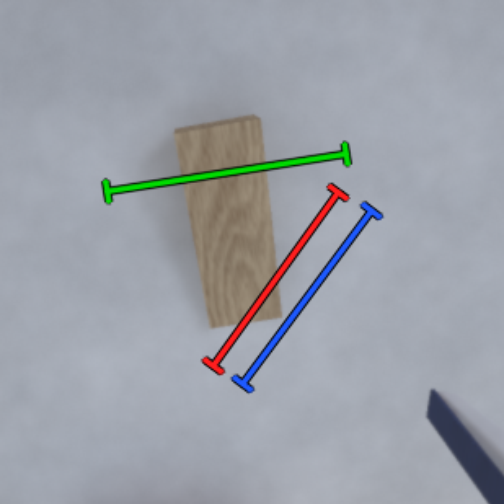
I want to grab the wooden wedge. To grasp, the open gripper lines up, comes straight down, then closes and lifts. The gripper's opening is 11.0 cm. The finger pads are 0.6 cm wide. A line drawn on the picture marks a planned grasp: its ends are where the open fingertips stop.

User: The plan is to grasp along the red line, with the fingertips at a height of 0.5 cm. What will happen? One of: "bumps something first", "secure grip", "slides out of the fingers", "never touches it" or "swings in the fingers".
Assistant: slides out of the fingers
